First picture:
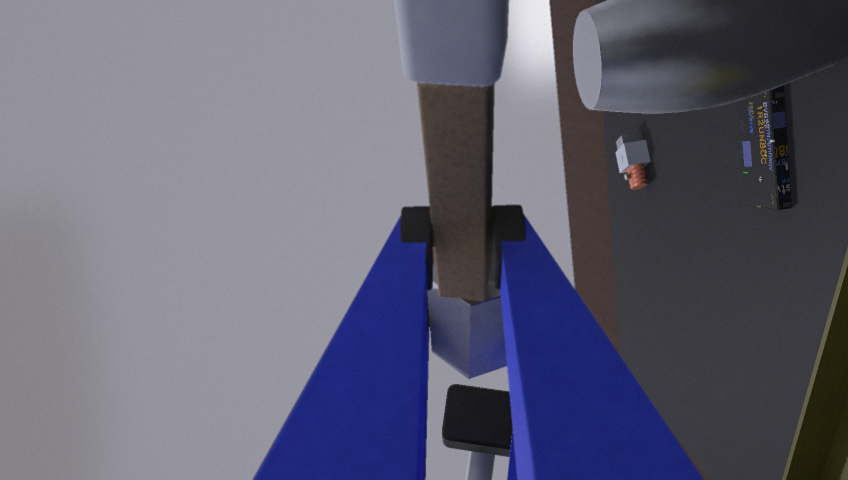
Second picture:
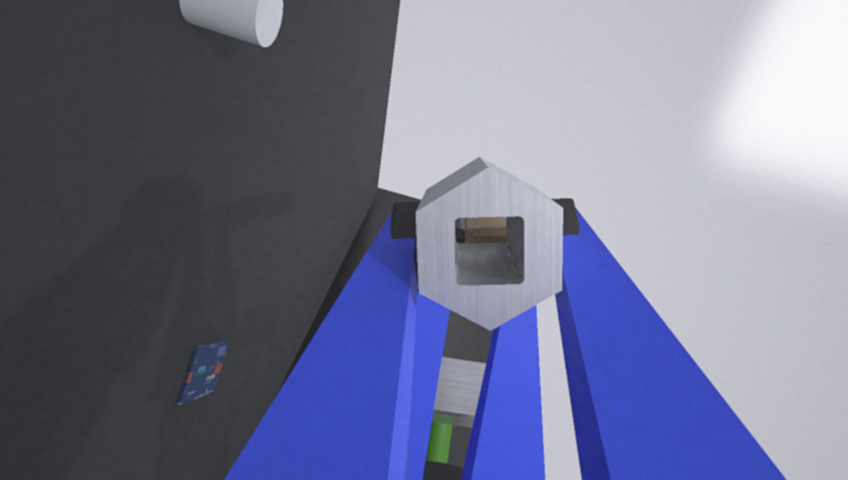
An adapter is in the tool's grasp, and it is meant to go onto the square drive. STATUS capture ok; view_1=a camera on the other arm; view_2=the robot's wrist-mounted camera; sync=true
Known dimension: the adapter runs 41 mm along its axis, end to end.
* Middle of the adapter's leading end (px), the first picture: (478, 261)
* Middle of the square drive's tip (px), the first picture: (465, 283)
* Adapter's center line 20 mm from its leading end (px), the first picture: (476, 302)
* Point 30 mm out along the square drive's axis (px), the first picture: (467, 337)
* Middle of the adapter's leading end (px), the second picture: (480, 218)
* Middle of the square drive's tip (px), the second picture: (489, 252)
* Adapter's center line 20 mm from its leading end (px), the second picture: (484, 231)
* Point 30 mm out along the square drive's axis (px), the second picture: (494, 275)
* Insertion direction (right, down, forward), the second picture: [0.06, -0.15, 0.99]
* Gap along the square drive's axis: 1.7 mm
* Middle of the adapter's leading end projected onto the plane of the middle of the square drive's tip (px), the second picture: (480, 217)
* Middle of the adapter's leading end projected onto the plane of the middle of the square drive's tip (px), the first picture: (478, 257)
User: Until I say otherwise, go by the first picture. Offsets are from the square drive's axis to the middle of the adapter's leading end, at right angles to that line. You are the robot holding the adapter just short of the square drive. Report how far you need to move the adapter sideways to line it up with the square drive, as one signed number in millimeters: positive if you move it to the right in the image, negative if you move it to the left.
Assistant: -3.8 mm
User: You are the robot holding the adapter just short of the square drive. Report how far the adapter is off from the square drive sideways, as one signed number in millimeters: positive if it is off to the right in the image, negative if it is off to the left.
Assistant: +3.8 mm
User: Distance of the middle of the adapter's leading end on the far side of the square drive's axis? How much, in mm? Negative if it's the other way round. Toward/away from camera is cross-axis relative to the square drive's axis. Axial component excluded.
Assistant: 8.8
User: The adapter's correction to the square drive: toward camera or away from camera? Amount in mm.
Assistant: Toward camera, 8.8 mm.
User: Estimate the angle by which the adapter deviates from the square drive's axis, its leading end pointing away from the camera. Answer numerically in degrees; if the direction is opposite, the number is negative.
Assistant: 3
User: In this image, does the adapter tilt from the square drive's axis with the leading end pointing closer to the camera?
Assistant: No
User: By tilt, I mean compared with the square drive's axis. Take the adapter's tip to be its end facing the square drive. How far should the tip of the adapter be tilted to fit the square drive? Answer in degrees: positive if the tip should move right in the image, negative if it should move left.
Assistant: -2°
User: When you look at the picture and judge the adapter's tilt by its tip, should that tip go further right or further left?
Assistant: The tip should go further left.
